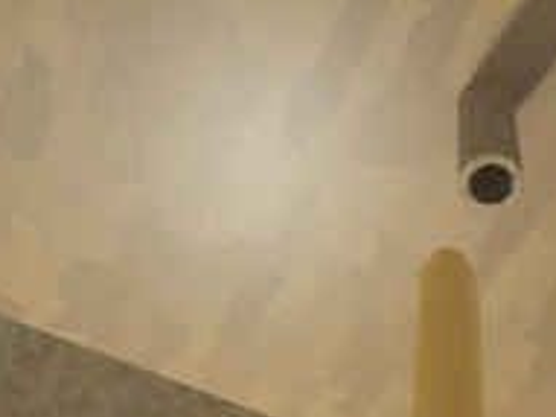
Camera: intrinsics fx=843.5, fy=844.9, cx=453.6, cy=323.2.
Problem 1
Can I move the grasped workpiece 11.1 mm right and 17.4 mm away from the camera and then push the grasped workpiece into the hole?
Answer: Yes. It's already straight, so go ahead.
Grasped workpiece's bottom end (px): (447, 262)
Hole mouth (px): (491, 184)
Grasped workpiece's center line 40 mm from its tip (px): (446, 393)
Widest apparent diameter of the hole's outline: 46 px
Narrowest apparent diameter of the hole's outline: 41 px
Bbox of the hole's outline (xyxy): [468, 163, 514, 204]
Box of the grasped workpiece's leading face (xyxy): [430, 247, 464, 276]
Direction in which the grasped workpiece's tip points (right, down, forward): [0.00, -0.62, 0.79]
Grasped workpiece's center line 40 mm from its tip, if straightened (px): (446, 393)
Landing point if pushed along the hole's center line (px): (448, 128)
